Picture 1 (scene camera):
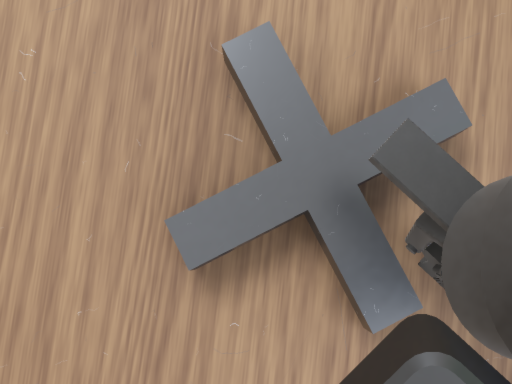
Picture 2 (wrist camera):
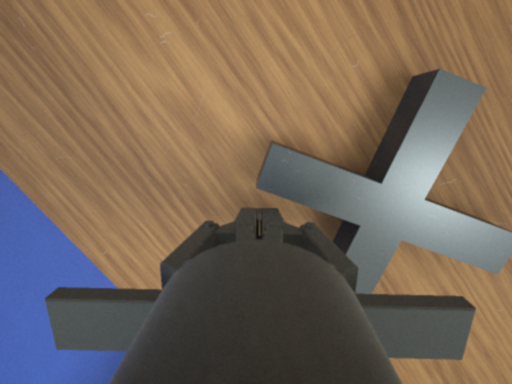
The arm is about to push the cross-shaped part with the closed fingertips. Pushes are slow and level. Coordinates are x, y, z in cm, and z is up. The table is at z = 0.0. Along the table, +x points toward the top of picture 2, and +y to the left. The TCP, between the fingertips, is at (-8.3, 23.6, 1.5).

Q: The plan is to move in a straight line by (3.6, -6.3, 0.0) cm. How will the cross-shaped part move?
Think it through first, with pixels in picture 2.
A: The push goes from (259, 223) to (383, 157).
In picture 2, it goes mostly right.
The center of mass is at (382, 206).
The push's line passes above the center of mass.
Pushing right, above the center of mass, turns it clockwise.
Answer: It slides, and turns clockwise by about 40° (seen from above).
